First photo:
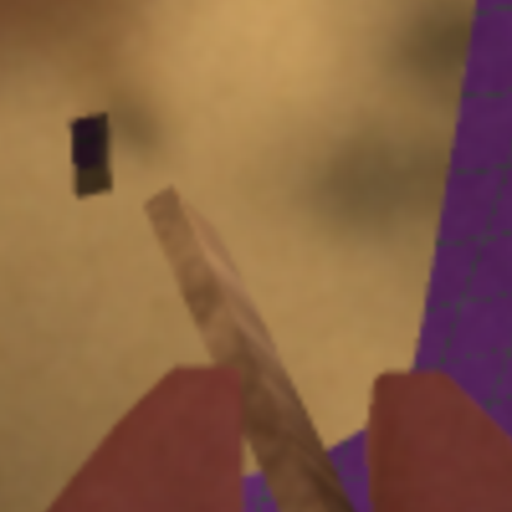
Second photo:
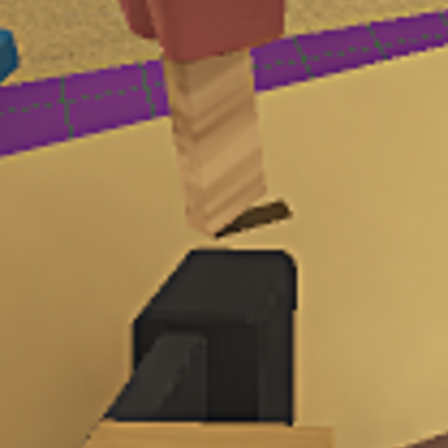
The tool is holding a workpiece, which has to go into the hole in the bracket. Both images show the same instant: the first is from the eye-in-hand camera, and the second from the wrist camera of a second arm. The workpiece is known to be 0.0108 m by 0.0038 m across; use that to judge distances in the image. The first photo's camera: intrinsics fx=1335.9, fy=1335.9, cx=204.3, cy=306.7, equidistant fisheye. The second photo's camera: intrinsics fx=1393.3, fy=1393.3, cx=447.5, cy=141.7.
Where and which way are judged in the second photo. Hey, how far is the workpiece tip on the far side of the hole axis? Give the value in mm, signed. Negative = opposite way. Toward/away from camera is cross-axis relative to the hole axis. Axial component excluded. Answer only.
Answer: -8
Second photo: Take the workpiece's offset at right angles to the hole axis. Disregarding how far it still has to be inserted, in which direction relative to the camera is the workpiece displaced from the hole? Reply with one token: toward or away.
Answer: toward
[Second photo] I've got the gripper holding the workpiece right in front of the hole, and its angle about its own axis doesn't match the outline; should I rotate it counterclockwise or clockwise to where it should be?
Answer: Rotate it 31° clockwise.
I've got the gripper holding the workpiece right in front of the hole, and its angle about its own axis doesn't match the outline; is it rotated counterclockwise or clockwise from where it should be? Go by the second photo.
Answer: It's rotated 31° counterclockwise from where it should be.
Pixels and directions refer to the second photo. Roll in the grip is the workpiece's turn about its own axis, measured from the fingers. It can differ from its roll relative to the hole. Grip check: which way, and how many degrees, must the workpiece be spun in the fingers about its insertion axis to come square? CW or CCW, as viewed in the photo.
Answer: CW 31°
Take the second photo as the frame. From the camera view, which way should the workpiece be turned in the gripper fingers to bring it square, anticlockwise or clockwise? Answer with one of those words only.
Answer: clockwise
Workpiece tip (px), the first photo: [181, 219]
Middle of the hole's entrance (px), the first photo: [91, 156]
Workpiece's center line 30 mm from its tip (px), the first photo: [278, 425]
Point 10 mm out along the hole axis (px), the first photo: [117, 214]
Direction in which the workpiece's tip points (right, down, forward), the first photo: [-0.32, -0.69, 0.65]
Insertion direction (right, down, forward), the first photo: [-0.33, -0.69, 0.65]
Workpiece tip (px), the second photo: [228, 211]
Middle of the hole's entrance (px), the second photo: [249, 219]
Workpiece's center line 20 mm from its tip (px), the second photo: [210, 79]
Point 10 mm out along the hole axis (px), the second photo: [242, 160]
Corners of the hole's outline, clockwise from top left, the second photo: [204, 221], [283, 199], [293, 216], [213, 239]
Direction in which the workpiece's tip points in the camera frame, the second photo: [0.02, 0.82, 0.57]
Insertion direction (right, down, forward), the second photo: [0.01, 0.81, 0.59]
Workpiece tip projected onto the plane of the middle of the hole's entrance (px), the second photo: [234, 260]
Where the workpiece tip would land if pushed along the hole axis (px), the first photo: [158, 172]
